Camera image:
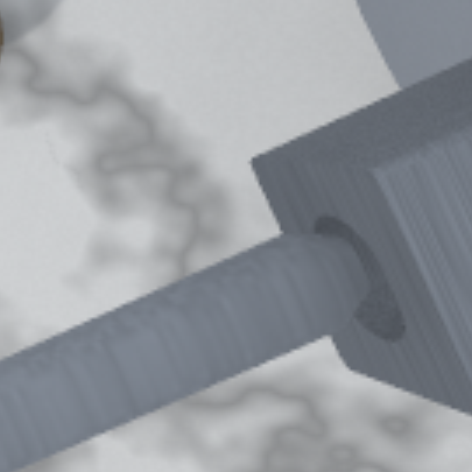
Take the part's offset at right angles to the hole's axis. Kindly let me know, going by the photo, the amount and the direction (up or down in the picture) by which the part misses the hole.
Up, 1.5 mm
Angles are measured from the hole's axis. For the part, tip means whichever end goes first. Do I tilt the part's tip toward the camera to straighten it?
Yes.
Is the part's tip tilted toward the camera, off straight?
No.
